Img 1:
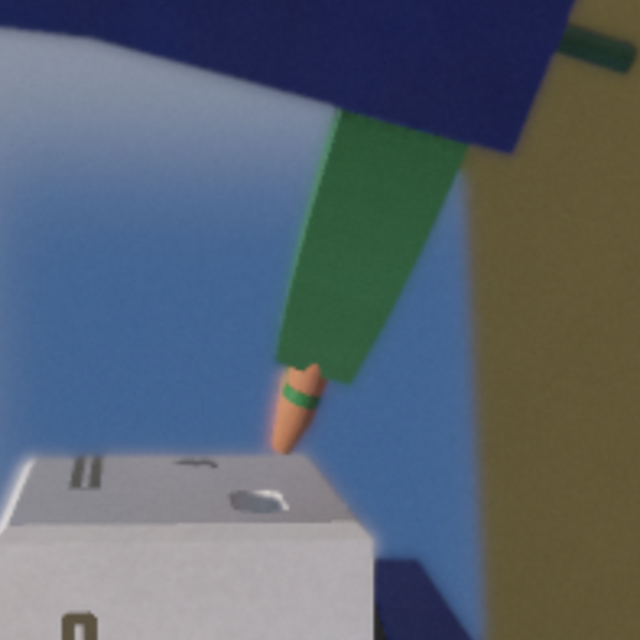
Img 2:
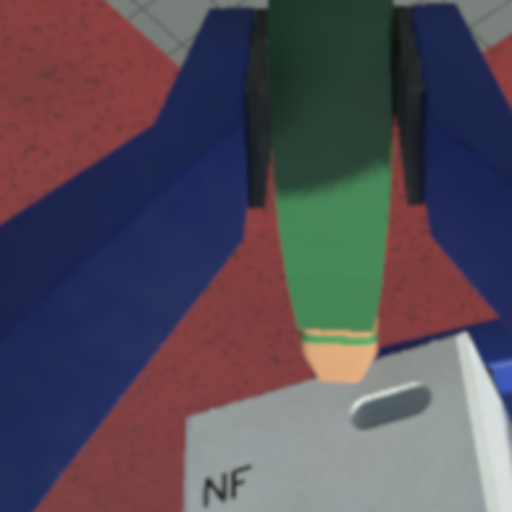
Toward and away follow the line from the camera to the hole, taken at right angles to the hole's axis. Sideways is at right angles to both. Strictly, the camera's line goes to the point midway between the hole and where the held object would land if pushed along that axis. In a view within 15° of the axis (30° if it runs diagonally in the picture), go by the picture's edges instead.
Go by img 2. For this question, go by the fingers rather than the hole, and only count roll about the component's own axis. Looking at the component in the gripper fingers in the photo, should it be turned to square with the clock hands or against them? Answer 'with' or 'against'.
against
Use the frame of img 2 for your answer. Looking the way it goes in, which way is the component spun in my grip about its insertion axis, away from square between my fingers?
Clockwise
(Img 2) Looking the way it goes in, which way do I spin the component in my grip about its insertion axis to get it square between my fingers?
Counterclockwise
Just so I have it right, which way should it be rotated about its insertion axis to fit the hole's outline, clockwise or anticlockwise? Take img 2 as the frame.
Anticlockwise
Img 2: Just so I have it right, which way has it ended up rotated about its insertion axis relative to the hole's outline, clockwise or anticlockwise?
Clockwise
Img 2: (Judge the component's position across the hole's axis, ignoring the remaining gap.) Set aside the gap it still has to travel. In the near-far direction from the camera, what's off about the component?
It's too far from the camera.
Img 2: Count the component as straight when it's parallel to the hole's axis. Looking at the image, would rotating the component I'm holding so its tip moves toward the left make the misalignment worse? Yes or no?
Yes
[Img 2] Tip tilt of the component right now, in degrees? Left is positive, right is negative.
+25°
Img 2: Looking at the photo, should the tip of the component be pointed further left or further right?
It should be pointed further right.
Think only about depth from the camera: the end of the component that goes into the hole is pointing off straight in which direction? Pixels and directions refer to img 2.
Toward the camera
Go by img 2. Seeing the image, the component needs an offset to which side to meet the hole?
The right
